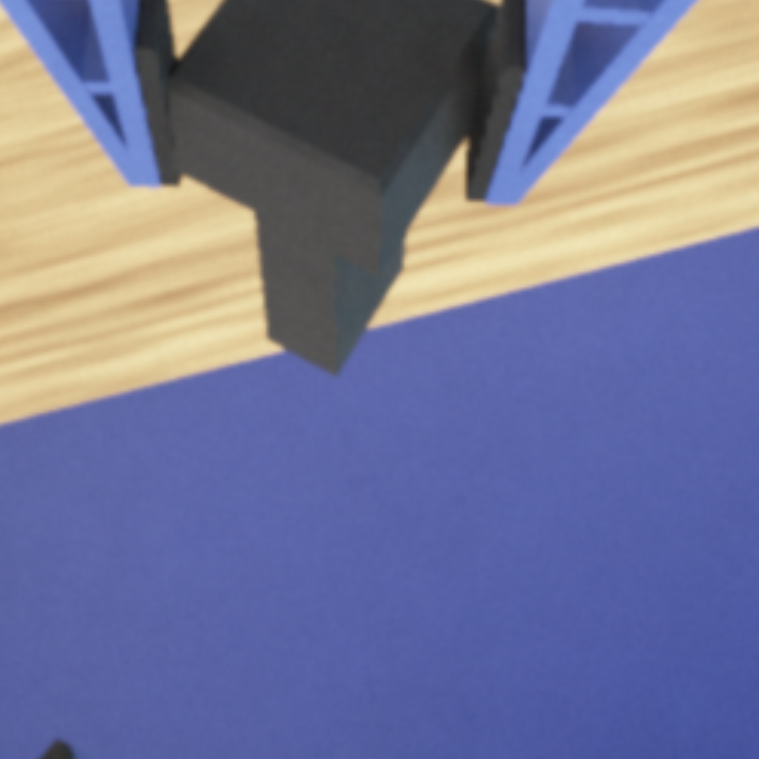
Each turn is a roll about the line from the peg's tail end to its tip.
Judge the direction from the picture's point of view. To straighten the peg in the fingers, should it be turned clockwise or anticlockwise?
Anticlockwise

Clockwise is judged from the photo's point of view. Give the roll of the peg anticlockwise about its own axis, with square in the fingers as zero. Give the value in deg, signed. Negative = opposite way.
-27.8
